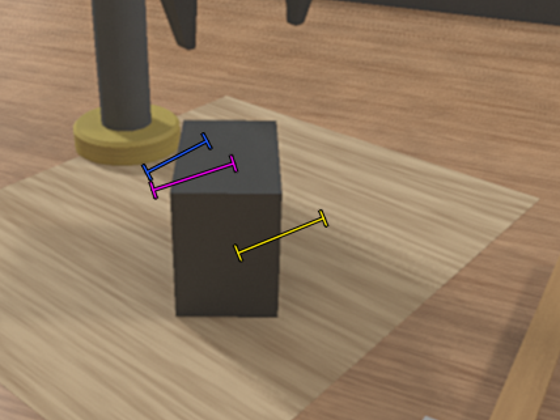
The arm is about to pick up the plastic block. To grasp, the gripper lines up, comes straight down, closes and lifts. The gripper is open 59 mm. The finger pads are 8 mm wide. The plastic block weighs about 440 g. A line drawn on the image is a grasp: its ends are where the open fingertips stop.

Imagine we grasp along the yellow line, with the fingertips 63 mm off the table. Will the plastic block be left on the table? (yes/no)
yes
